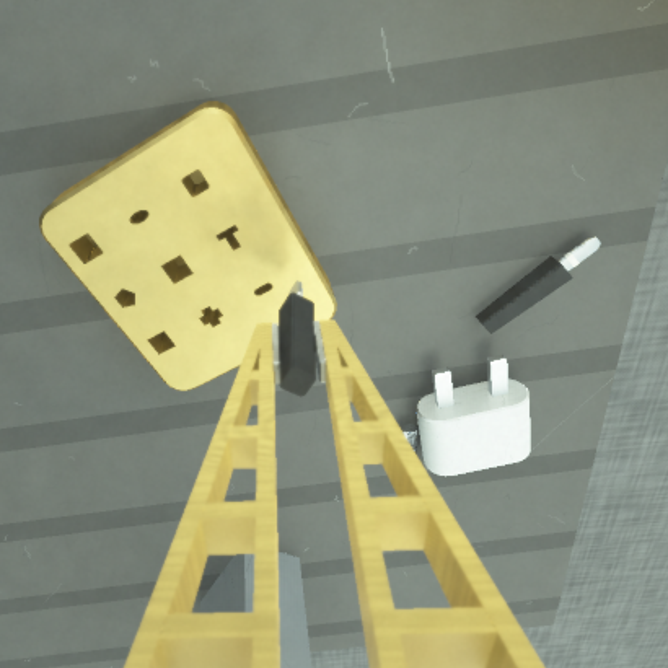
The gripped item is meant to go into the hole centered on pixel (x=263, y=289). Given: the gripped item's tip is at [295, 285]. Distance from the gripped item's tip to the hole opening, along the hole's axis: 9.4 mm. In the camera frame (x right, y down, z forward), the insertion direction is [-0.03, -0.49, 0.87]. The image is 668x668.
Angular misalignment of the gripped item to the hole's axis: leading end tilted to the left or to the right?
right

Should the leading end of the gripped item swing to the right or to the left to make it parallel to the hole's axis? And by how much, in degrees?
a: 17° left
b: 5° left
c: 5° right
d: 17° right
b

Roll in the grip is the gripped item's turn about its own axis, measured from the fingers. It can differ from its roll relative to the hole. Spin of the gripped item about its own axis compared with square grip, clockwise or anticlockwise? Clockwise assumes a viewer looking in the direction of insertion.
clockwise

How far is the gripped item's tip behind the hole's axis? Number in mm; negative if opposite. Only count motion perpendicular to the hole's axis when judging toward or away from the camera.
-4.4

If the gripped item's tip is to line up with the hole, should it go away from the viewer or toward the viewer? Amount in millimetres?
away, 4.4 mm

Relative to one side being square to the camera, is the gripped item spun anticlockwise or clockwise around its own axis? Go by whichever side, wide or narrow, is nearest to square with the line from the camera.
clockwise

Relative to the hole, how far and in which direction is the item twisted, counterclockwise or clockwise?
It's twisted 33° counterclockwise.

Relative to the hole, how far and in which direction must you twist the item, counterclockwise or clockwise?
Twist it 33° clockwise.

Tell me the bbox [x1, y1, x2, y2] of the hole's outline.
[254, 283, 272, 296]

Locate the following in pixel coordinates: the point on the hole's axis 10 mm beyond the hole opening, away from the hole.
[264, 303]

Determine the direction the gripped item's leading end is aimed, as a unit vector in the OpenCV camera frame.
[0.05, -0.52, 0.85]

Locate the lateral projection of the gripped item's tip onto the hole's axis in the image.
[264, 302]
